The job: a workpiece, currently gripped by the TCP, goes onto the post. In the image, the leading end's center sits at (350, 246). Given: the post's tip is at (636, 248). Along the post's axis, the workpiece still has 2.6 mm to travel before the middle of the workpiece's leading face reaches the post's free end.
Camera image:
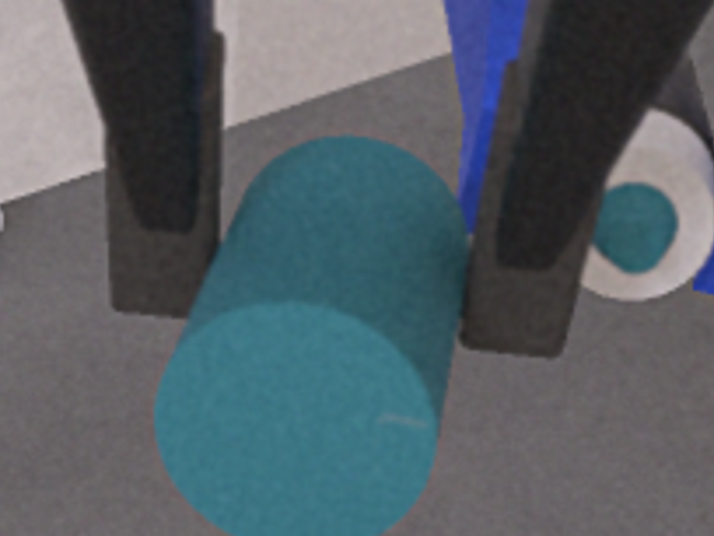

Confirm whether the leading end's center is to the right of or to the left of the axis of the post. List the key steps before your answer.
Leading end at (350, 246), post at (636, 248)
Gap along the axis ≈ 2.6 mm
Pushed straight on, it lands at (352, 235)
Its miss has a component of 283.8 px to the left
Scale that way ≈ 11.81 px/mm
Offset = 283.8 / 11.81 = 24.0 mm
=> left
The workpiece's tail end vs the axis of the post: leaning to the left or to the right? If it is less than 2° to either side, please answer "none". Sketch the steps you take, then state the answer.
Leading end at (350, 246)
30 mm back along its center line: (300, 408)
If it were straight, that would be at (319, 391)
The difference has a component of 19.1 px to the left
At about 13.76 px/mm, that's 19.1 / 13.76 = 1.4 mm
Its tail end leans asin(1.4 / 30) = 3° that way, so its leading end points to the right
=> left
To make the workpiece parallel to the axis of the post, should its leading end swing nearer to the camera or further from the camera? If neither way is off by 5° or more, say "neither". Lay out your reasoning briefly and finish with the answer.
Leading end at (350, 246)
30 mm back along its center line: (300, 408)
If it were straight, that would be at (319, 391)
The difference has a component of 17.9 px further from the camera
At about 12.53 px/mm, that's 17.9 / 12.53 = 1.4 mm
Its tail end leans asin(1.4 / 30) = 3° that way, so its leading end points nearer to the camera
=> neither
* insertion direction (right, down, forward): [0.16, -0.37, 0.91]
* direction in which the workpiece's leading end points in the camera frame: [0.20, -0.41, 0.89]
